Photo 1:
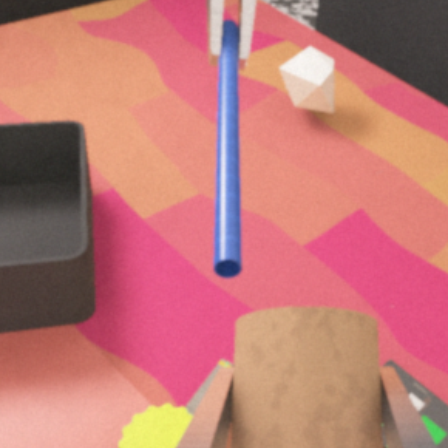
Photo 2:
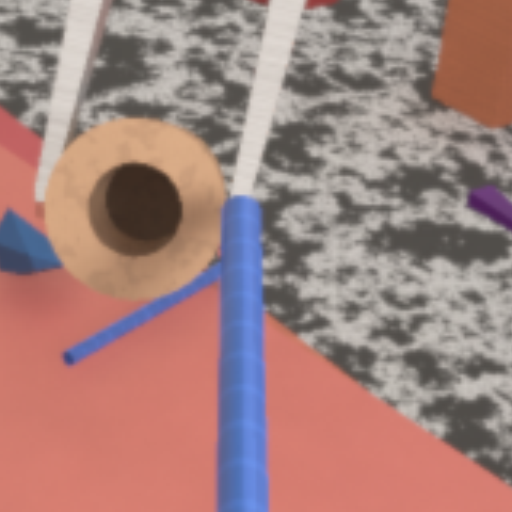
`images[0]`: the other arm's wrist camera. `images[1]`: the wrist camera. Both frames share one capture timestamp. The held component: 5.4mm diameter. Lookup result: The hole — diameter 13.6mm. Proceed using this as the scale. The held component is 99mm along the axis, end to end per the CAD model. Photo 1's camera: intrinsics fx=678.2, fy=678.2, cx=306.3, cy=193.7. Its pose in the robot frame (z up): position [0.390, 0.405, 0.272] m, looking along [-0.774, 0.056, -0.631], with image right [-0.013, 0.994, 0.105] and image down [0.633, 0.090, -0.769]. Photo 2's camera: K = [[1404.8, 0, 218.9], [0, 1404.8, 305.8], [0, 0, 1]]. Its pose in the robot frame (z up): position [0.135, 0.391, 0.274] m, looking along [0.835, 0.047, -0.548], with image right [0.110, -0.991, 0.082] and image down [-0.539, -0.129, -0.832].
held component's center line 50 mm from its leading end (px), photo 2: (241, 445)
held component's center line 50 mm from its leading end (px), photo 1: (228, 119)
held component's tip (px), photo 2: (240, 212)
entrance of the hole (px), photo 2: (135, 209)
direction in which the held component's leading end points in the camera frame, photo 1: [0.09, 0.64, -0.77]
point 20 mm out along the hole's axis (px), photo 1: (306, 223)
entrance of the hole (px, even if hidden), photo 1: (306, 324)
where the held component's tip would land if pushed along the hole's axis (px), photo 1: (225, 320)
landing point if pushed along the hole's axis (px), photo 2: (240, 208)
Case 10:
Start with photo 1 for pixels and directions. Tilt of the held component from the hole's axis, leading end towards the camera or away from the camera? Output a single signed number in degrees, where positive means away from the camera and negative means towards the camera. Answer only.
-26
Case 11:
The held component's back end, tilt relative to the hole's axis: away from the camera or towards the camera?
away
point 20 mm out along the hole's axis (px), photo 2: (125, 218)
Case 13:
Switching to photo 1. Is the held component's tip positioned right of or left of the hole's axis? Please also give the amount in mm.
left, 14.8 mm
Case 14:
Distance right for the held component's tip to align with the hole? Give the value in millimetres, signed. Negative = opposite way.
14.8
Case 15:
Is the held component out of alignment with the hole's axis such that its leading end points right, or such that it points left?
right
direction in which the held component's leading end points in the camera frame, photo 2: [0.01, -0.55, 0.83]
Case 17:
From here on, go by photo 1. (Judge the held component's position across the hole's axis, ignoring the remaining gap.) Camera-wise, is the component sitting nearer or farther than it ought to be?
nearer
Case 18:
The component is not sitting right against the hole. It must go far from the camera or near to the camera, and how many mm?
Far from the camera, by 2.5 mm.
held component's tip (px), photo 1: (227, 268)
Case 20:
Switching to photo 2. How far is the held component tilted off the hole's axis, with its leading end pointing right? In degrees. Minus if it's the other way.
0
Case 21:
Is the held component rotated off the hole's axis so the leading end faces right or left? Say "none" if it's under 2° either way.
none
